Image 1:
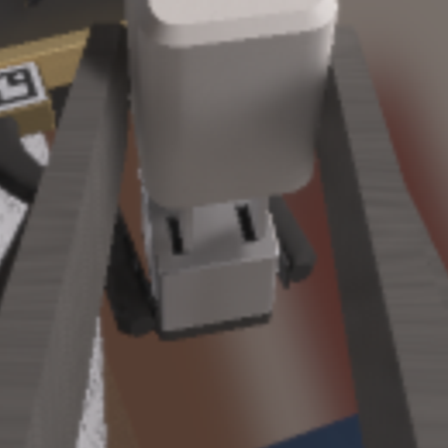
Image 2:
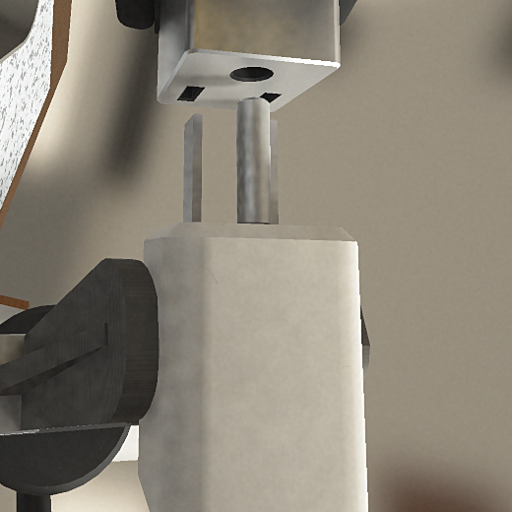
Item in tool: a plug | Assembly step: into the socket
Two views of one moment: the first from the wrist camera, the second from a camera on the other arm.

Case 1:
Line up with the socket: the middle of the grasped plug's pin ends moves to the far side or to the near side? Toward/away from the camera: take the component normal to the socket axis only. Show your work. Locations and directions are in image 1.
Image 1: tip at x=215, y=204, socket at x=206, y=204
Image 2: tip at x=239, y=112, socket at x=238, y=87
Let g be the gap along the axis, d the offset away from image 1's camera, and s the offset to the right in image 1
s ≈ 1.6 mm
In image 1 it looks 0.0 mm out along the axis: 0.55 g + 0.83 d - 0.01 s = 0.0
In image 2 it looks 3.9 mm out along the axis: 0.95 g - 0.27 d + 0.17 s = 3.9
Solving: g = 3.2 mm, d = -2.1 mm
Answer: Far side
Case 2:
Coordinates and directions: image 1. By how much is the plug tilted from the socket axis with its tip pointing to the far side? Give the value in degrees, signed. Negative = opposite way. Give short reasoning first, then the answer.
If it were straight, the plug would be seen about 34° from end-on
It's seen about 34° from end-on
Its rear end leans 34 - 34 = 0°
Answer: 0
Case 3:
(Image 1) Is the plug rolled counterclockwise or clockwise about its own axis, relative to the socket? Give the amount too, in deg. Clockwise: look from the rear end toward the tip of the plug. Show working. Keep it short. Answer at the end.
Across its tip, its midline runs from x=176, y=210 to x=254, y=198
Matched to the socket, that would run from x=176, y=210 to x=254, y=198
So it's rolled about 0°
Answer: 0°
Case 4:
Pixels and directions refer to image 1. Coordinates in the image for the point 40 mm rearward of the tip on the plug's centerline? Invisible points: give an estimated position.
x=222, y=47
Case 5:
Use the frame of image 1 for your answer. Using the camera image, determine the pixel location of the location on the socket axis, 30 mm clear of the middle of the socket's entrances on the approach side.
x=209, y=95
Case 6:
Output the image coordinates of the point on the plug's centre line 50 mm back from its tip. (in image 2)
x=240, y=449
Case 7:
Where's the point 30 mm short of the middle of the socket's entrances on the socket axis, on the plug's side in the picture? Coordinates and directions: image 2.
x=236, y=284
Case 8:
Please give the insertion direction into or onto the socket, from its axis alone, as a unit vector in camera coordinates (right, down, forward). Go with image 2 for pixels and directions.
[0.03, -0.99, 0.15]
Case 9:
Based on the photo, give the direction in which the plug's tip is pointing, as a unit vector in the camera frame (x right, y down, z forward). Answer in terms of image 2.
[0.02, -0.99, 0.16]
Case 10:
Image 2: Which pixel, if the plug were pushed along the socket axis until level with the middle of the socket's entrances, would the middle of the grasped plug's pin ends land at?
x=239, y=92
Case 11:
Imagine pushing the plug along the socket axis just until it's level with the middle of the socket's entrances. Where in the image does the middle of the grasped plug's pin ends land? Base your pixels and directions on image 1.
x=215, y=214
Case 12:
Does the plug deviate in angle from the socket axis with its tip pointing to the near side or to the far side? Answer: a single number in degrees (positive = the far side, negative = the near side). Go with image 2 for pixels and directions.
0
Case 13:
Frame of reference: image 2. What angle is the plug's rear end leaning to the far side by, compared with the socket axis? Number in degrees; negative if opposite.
0
